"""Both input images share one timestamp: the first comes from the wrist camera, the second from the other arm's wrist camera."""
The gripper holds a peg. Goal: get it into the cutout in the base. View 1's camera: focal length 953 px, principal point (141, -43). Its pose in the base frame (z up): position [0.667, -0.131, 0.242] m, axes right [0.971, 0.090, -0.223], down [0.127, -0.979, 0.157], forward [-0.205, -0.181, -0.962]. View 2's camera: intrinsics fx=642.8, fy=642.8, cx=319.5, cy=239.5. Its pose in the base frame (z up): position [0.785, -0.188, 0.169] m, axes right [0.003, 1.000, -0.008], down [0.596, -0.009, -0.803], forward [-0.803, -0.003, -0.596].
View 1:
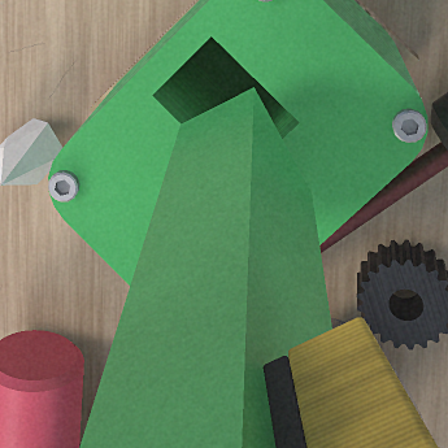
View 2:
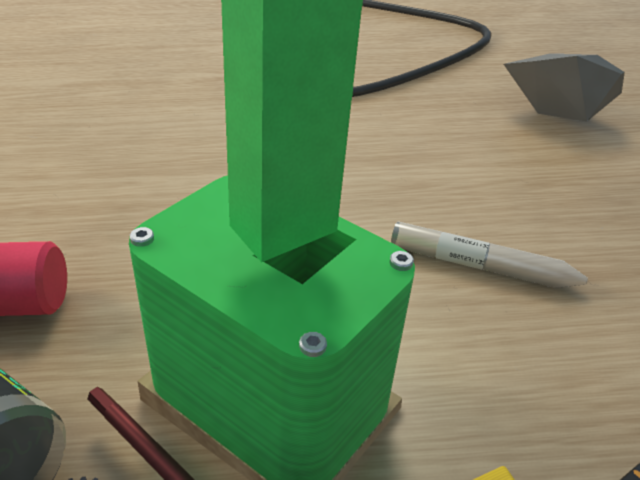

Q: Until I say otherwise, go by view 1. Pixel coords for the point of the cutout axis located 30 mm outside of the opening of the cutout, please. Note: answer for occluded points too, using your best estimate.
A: (209, 156)

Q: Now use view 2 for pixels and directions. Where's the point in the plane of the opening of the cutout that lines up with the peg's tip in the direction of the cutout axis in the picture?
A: (282, 259)

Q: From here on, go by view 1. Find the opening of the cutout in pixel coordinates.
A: (225, 108)

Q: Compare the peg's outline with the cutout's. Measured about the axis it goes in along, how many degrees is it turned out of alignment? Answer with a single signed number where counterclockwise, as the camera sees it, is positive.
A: -17 degrees

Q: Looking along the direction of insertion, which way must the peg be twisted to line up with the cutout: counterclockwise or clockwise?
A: counterclockwise

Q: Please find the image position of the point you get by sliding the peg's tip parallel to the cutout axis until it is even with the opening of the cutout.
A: (248, 142)

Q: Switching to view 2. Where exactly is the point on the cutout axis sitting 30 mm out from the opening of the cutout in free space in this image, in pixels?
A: (310, 150)

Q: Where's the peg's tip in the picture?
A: (283, 231)

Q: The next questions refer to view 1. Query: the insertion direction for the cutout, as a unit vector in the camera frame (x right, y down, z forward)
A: [0.17, -0.10, 0.98]

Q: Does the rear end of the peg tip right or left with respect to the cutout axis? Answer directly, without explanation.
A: Right

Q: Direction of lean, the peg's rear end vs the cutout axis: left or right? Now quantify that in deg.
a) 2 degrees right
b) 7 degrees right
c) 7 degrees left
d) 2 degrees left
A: a

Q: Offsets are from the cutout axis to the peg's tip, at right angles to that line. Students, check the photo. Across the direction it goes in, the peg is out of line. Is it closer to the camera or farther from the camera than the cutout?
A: Farther

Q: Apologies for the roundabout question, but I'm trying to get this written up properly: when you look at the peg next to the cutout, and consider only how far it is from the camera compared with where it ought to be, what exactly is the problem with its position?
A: It's too far from the camera

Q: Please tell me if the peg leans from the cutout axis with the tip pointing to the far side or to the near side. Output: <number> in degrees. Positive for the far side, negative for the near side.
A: +1

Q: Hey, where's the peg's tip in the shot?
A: (245, 156)

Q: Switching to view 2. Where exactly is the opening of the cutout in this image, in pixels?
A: (305, 247)

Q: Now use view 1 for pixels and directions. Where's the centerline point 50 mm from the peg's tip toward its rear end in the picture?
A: (239, 271)

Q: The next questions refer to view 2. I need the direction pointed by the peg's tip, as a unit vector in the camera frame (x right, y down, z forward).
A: [-0.07, 0.74, 0.67]

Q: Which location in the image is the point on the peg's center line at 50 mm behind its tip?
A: (290, 42)

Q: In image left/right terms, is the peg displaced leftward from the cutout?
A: Yes

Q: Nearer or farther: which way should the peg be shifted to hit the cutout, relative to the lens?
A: Farther

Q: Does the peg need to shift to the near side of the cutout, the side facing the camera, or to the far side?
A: far
